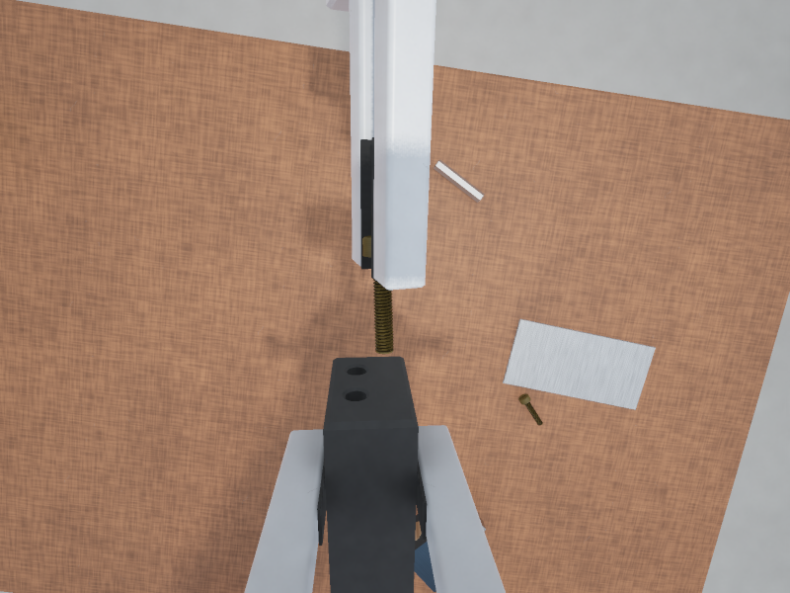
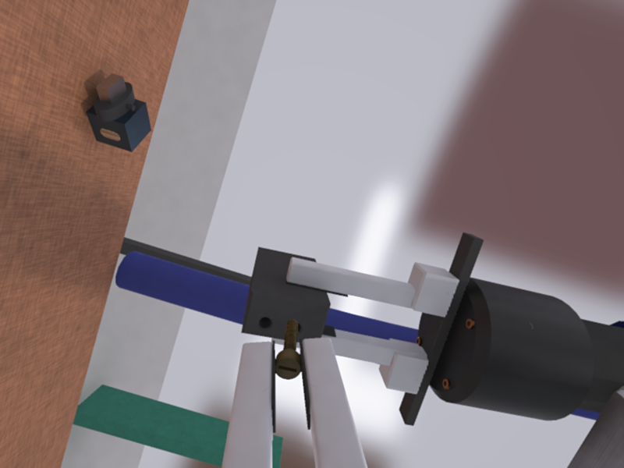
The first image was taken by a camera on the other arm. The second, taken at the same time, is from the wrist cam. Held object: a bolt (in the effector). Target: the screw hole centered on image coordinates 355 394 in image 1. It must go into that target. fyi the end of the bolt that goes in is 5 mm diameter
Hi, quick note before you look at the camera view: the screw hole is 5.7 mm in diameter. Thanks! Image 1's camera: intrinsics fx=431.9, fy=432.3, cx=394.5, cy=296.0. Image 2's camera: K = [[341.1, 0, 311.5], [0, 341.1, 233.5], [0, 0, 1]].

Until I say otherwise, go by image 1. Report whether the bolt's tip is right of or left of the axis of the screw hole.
Right

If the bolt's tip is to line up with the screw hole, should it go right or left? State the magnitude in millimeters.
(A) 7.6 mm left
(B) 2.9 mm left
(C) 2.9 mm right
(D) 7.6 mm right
A

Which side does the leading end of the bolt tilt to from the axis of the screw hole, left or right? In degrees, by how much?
Right, 1.5 degrees

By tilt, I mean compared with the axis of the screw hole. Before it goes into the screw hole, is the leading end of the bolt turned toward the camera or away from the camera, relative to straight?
toward

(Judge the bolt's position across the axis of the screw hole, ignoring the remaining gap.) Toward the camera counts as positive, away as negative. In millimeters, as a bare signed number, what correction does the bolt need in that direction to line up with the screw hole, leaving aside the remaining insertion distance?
3.7

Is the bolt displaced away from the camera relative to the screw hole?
Yes
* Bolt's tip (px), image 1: (384, 351)
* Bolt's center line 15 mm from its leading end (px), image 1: (383, 295)
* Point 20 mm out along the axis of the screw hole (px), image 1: (354, 322)
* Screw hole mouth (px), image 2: (294, 328)
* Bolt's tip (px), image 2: (292, 324)
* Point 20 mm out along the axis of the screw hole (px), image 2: (297, 354)
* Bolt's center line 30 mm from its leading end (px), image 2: (287, 368)
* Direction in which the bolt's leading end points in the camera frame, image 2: [-0.01, -0.25, 0.97]
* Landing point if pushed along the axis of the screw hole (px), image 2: (291, 312)
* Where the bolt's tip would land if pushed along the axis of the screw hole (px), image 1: (384, 386)
